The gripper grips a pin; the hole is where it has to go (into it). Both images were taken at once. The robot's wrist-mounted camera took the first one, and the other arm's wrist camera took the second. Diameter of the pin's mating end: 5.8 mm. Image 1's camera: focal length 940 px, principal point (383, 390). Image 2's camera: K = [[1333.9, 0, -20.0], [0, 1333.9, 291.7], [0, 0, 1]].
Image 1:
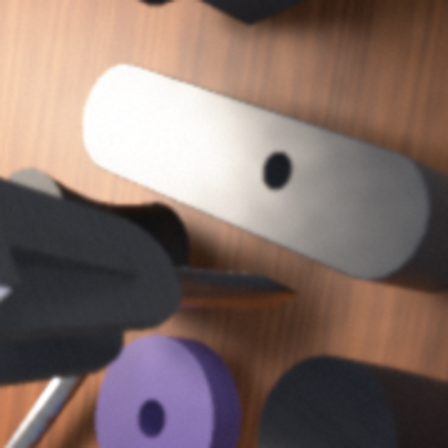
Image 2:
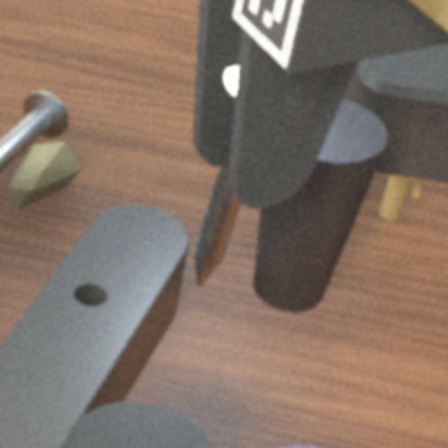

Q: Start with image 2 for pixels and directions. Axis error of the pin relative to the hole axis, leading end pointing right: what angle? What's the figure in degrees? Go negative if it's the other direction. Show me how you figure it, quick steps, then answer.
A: Leading end at (199, 285)
20 mm back along its center line: (220, 215)
If it were straight, that would be at (214, 208)
The difference has a component of 7.3 px right
At about 5.34 px/mm, that's 7.3 / 5.34 = 1.4 mm
Its rear end leans asin(1.4 / 20) = 4° that way, so its leading end points left
Answer: -4
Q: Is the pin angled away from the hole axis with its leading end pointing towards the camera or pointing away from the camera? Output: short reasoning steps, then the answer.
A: Leading end at (199, 285)
20 mm back along its center line: (220, 215)
If it were straight, that would be at (214, 208)
The difference has a component of 5.6 px towards the camera
At about 3.26 px/mm, that's 5.6 / 3.26 = 1.7 mm
Its rear end leans asin(1.7 / 20) = 5° that way, so its leading end points away from the camera
Answer: away
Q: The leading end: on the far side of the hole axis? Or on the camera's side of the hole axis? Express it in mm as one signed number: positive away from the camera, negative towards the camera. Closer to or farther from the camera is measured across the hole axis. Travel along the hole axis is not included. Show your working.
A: Image 2: leading end at (199, 285), hole at (90, 295)
Image 1: leading end at (297, 294), hole at (277, 170)
Let g be the gap along the axis, d the offset away from image 2's camera, and s the offset to the right in image 2
s ≈ 20.9 mm
In image 2 it looks 4.4 mm out along the axis: 0.74 g + 0.67 d - 0.04 s = 4.4
In image 1 it looks -9.1 mm out along the axis: 0.67 g - 0.72 d - 0.19 s = -9.1
Solving: g = 0.3 mm, d = 7.4 mm
Answer: 7.4
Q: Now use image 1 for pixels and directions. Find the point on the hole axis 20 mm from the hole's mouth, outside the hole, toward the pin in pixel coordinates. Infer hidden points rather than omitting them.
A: (193, 142)
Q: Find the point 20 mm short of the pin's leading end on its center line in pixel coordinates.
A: (205, 288)
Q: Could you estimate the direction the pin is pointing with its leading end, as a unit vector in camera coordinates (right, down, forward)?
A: [0.63, -0.04, 0.78]
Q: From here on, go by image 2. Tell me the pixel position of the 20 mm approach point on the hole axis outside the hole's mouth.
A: (100, 216)
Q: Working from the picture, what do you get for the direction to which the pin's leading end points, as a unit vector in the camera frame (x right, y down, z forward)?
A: [-0.08, 0.67, 0.74]
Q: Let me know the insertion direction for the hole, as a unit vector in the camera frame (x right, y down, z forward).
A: [-0.03, 0.74, 0.68]
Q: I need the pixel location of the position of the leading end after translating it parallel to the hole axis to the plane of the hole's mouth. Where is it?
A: (199, 286)
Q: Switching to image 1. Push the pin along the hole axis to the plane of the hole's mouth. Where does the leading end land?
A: (298, 294)
